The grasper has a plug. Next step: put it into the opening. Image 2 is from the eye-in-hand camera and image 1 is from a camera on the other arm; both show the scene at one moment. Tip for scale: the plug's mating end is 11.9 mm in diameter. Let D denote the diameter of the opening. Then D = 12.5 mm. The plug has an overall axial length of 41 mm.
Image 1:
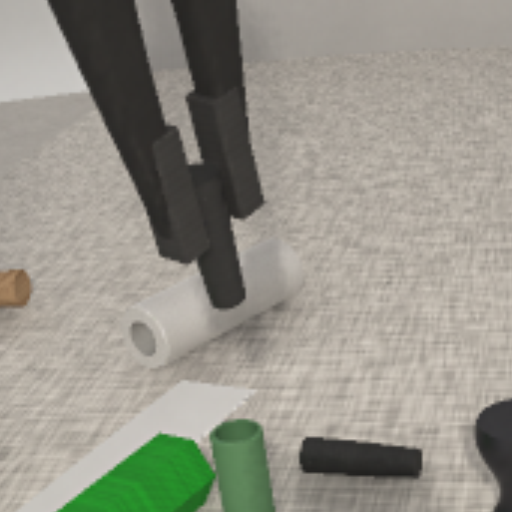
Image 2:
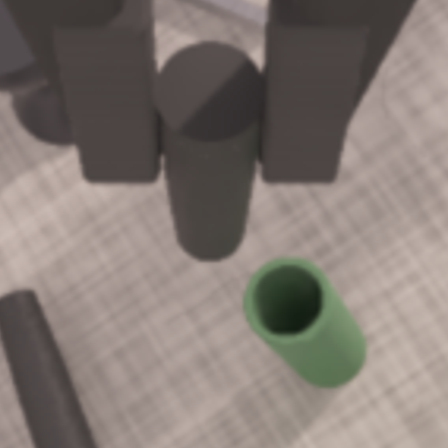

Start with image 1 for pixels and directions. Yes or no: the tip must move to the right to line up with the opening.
No
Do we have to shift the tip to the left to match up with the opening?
Yes
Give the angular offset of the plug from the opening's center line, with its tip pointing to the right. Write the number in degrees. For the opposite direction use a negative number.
6
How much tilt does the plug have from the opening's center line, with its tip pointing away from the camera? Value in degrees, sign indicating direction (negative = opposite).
14
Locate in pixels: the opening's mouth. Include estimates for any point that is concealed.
(235, 431)
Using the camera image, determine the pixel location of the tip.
(228, 298)
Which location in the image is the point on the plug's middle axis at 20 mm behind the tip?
(212, 239)
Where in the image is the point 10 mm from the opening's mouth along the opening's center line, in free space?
(230, 400)
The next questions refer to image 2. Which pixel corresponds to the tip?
(209, 229)
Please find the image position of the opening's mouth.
(287, 300)
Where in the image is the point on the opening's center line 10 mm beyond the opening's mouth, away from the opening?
(276, 287)
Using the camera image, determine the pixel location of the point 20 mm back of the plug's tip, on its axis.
(209, 168)
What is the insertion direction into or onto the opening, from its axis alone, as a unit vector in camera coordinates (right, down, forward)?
[0.24, 0.15, 0.96]
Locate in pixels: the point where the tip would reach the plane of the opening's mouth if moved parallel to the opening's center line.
(265, 293)
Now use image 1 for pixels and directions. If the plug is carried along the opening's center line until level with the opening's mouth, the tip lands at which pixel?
(248, 427)
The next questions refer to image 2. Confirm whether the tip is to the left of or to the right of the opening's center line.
Left
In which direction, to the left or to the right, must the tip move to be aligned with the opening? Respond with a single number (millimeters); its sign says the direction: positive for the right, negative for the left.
4
